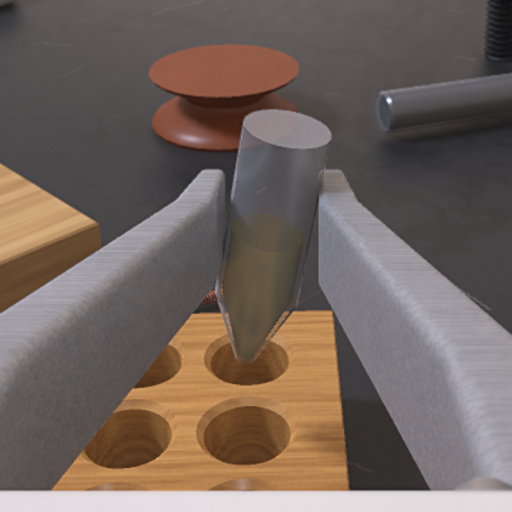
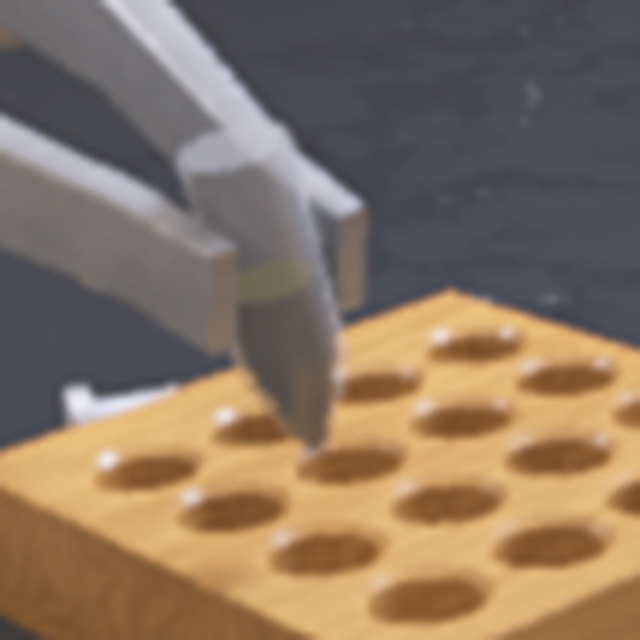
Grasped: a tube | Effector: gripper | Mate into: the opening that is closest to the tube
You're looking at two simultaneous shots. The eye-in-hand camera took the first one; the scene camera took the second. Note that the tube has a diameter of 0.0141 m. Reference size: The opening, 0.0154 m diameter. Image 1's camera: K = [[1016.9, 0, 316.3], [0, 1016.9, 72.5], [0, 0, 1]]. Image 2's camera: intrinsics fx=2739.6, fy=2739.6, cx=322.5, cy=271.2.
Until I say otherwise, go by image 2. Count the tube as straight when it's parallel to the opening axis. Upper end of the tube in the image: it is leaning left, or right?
left

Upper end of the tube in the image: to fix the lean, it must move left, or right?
right

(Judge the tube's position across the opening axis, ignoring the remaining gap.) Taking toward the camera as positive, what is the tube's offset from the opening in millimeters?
1 mm

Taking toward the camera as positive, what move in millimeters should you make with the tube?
-1 mm

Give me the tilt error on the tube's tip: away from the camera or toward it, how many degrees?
Away from the camera, 6°
